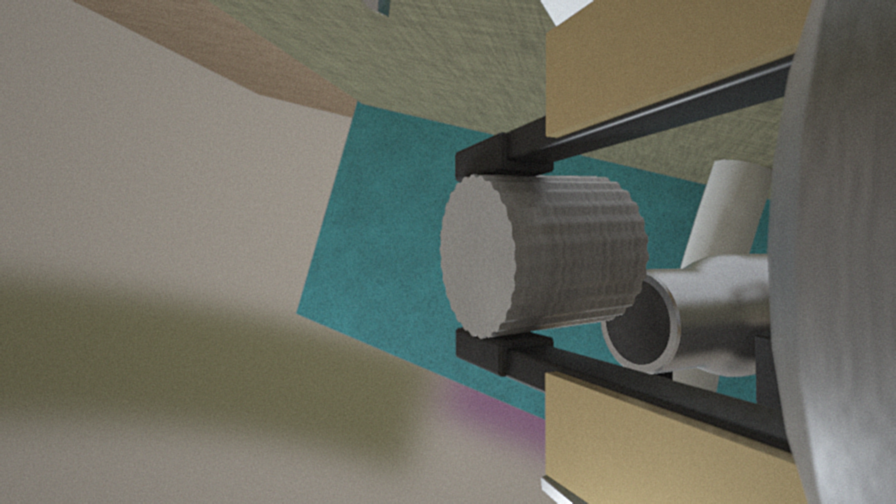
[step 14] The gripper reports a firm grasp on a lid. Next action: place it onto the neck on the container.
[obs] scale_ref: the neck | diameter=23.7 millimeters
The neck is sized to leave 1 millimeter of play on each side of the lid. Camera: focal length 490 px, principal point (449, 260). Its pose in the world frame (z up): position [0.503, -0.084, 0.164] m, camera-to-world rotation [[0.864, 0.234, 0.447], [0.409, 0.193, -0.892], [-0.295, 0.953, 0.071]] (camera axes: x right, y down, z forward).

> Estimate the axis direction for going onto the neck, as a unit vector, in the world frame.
[0.97, 0.00, -0.25]
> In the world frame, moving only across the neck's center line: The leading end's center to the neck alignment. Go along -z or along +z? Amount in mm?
+z, 15.4 mm
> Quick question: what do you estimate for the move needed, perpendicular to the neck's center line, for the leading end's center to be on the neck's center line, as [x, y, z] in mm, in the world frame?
[3.9, 4.1, 15.4]
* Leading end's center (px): (592, 249)
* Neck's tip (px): (635, 321)
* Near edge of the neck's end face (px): (677, 323)
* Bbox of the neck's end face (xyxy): [600, 271, 677, 372]
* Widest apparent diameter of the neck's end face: 102 px
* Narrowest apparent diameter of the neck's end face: 75 px
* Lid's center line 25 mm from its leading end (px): (493, 255)
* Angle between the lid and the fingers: 90°
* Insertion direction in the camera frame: [0.91, -0.01, 0.42]
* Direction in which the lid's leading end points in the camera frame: [0.91, -0.06, 0.41]
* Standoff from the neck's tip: 11.4 mm
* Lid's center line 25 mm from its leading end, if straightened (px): (493, 249)
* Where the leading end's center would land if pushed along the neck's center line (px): (632, 249)
